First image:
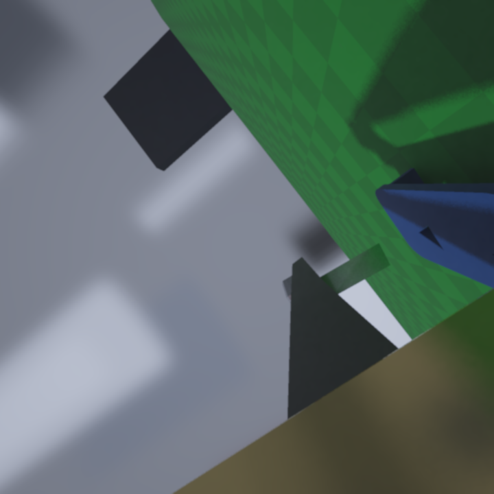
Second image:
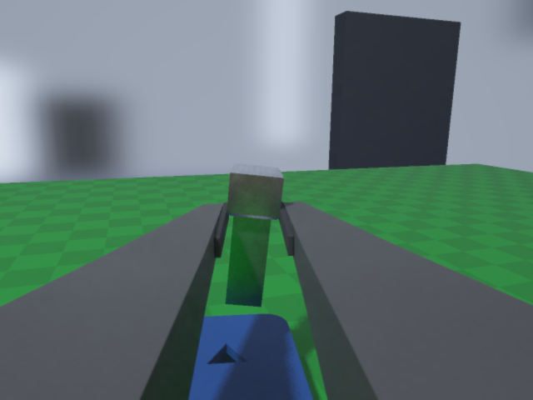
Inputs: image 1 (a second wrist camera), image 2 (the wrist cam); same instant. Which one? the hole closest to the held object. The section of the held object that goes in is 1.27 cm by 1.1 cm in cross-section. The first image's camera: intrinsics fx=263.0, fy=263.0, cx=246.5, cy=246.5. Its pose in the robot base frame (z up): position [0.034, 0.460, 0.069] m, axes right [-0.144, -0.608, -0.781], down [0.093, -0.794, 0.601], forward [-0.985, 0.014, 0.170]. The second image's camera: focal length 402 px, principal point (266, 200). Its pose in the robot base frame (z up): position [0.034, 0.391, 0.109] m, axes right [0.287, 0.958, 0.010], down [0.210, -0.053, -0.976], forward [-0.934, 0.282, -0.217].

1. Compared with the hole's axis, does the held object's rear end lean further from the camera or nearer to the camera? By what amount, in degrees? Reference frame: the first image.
nearer, 3°

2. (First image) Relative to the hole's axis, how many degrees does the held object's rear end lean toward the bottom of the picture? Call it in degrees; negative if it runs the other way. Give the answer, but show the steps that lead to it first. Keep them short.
Tip at (380, 251)
20 mm back along its center line: (342, 273)
If it were straight, that would be at (344, 276)
The difference has a component of 3.7 px toward the top of the picture
At about 2.18 px/mm, that's 3.7 / 2.18 = 1.7 mm
Its rear end leans asin(1.7 / 20) = 5° that way, so its tip points toward the bottom of the picture
Final answer: -5

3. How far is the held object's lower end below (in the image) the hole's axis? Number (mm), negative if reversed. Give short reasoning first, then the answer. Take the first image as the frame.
Tip at (380, 251), hole at (429, 236)
Gap along the axis ≈ 20.5 mm
Pushed straight in, it lands at (419, 224)
Its miss has a component of 14.9 px toward the top of the picture
Scale that way ≈ 2.36 px/mm
Offset = 14.9 / 2.36 = 6.3 mm
Final answer: -6.3

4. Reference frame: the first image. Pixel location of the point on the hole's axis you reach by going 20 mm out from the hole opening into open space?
(390, 262)

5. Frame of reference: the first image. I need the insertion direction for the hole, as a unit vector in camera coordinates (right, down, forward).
[0.78, -0.60, -0.17]

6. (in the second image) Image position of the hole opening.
(226, 355)

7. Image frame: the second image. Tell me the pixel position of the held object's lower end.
(243, 300)

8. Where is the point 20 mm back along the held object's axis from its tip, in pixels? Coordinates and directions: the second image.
(248, 248)

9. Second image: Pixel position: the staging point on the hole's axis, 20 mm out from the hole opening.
(226, 305)

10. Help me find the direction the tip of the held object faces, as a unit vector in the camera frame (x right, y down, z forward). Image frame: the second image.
[-0.11, 0.97, 0.21]

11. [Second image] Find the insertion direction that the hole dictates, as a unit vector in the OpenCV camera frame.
[-0.01, 0.98, 0.22]

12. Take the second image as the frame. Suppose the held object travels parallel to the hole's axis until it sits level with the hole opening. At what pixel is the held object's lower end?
(243, 351)

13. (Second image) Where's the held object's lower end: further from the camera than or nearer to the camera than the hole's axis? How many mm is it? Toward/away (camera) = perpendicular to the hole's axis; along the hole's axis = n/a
further, 2.0 mm

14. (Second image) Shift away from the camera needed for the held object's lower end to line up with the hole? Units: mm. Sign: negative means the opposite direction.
-2.0
